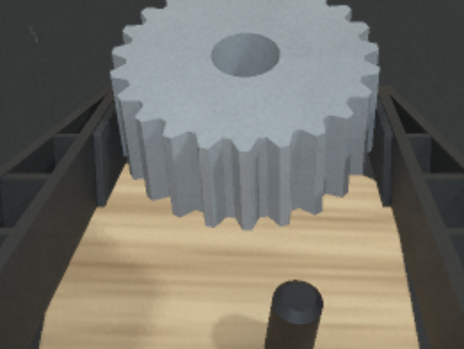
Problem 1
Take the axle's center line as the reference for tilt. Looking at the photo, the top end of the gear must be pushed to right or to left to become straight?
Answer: right
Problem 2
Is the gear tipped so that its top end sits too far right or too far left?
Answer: left
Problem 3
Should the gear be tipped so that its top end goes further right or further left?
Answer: right
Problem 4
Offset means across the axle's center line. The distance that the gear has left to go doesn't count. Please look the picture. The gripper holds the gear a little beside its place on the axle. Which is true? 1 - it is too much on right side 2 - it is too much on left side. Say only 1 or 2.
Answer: 2
